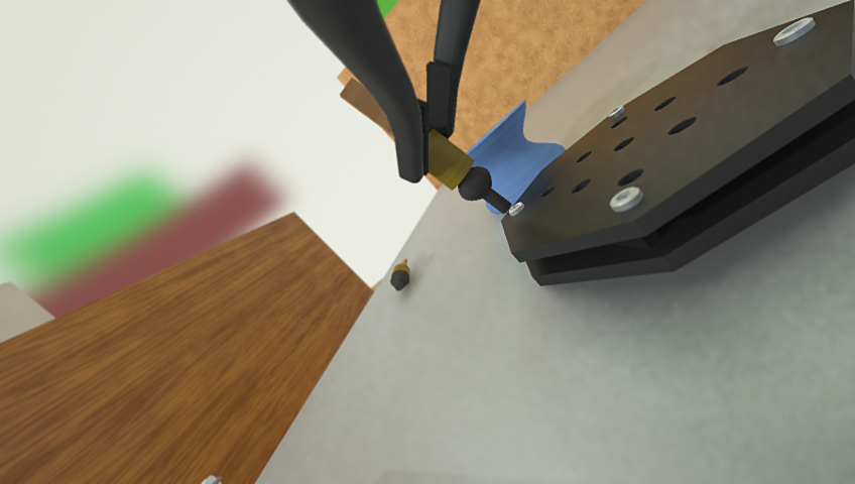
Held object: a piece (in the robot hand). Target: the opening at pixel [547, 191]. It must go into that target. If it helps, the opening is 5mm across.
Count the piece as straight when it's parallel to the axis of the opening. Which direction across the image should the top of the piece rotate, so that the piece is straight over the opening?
Right

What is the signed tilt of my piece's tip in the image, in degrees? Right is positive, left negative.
11°

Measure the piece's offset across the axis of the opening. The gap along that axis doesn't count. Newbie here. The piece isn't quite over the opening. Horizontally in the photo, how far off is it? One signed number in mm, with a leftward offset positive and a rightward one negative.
+12.8 mm

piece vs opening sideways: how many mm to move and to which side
12.8 mm, right

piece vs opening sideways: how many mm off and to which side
12.8 mm, left

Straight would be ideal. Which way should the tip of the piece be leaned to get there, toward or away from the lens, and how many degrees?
Toward the lens, 4°
